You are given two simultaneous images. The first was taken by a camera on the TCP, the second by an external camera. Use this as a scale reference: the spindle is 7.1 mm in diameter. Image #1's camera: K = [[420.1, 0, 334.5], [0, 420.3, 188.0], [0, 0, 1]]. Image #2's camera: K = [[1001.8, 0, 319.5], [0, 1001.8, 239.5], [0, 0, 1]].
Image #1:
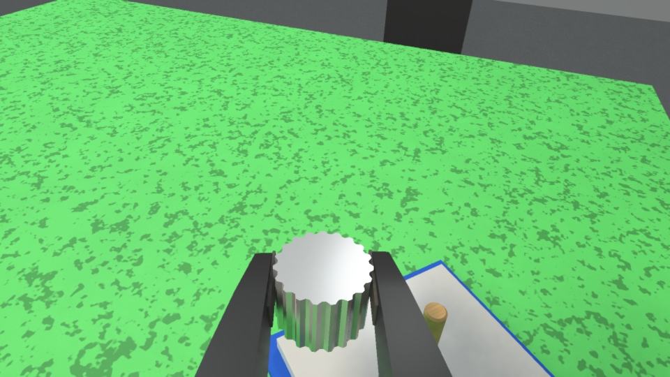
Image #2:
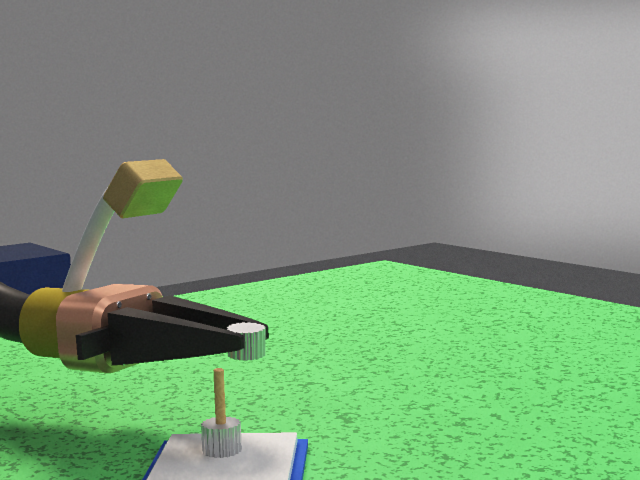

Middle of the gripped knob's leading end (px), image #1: (321, 311)
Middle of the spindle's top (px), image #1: (436, 310)
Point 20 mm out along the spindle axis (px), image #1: (449, 266)
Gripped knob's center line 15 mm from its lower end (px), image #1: (322, 276)
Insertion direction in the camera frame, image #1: [-0.03, 0.78, 0.62]
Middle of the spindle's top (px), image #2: (218, 369)
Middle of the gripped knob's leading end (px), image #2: (246, 354)
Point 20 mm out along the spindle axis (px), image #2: (217, 340)
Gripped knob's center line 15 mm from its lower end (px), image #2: (246, 334)
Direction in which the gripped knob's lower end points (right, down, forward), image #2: [0.00, 0.98, 0.19]
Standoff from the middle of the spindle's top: 1 mm
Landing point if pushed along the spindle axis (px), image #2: (246, 356)
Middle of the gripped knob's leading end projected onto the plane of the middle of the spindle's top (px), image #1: (321, 313)
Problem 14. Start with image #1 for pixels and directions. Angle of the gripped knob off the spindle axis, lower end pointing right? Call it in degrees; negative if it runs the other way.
-1
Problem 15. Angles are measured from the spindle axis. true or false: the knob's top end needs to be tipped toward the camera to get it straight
true
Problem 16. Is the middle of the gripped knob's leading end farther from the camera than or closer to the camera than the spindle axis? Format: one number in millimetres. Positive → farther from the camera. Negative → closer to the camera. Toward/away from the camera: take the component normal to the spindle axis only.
-9
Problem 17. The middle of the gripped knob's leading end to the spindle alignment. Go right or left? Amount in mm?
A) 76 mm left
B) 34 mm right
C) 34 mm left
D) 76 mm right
B
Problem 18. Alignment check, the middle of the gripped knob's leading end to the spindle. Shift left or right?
Right
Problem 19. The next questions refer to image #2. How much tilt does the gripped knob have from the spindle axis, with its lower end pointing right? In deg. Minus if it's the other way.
-1
